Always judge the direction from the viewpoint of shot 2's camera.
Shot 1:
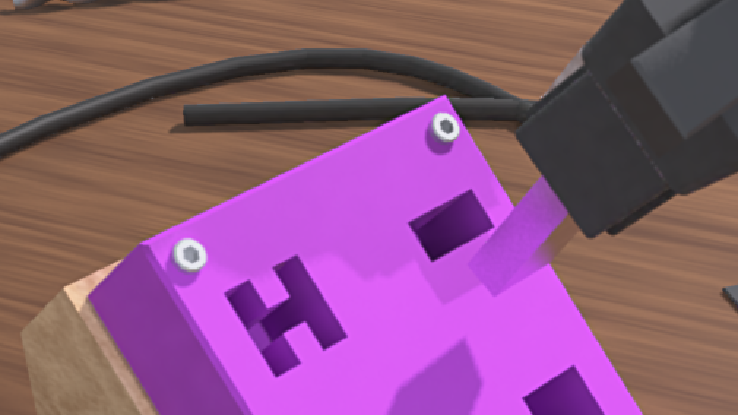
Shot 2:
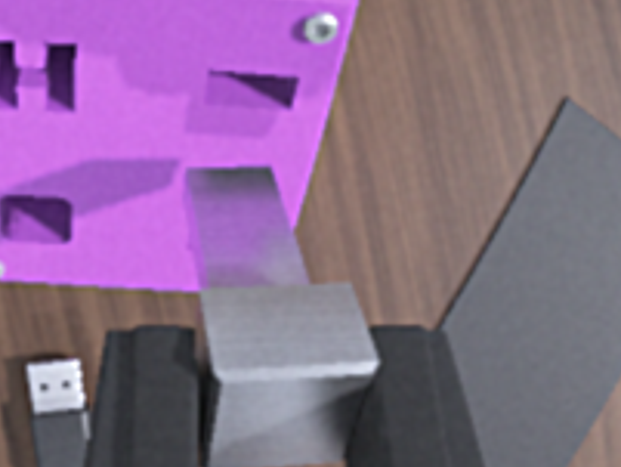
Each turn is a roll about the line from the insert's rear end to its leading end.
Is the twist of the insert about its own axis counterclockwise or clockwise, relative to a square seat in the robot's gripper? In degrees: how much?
2° clockwise
